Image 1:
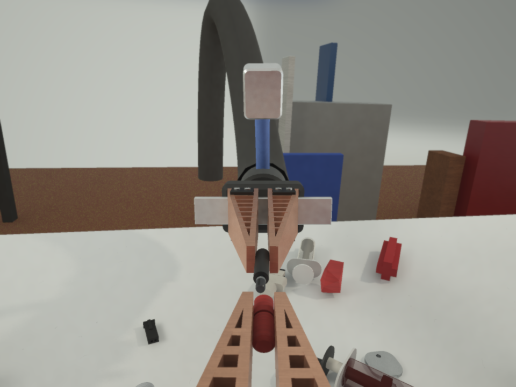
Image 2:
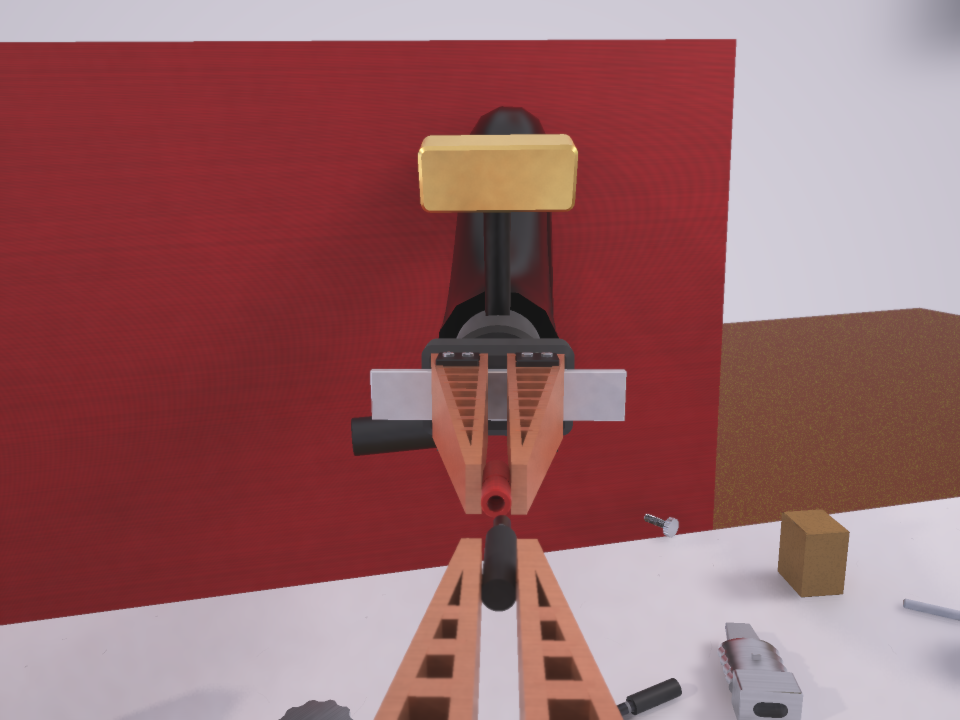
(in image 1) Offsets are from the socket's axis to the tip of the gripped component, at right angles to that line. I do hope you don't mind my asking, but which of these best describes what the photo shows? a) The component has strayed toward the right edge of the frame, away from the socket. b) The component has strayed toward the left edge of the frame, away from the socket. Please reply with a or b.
b
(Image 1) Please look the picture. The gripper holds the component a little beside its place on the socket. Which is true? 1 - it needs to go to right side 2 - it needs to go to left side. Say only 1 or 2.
1
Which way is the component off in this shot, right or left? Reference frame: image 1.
It's off to the left.
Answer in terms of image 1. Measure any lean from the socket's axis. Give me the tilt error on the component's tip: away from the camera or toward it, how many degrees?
Toward the camera, 2°
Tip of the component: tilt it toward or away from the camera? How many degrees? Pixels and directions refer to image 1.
Away, 2°
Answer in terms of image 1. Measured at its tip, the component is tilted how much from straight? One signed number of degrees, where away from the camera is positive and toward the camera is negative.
-2°
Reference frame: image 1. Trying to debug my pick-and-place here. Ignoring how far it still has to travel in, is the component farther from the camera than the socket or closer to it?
Farther
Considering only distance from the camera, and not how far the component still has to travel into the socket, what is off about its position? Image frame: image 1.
It is too far from the camera
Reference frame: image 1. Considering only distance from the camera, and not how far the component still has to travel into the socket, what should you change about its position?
Move it closer to the camera
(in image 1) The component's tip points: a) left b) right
a
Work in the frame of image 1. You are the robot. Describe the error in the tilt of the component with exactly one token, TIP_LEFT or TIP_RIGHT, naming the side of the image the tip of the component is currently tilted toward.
TIP_LEFT
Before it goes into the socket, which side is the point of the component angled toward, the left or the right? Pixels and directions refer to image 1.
It's angled toward the left.
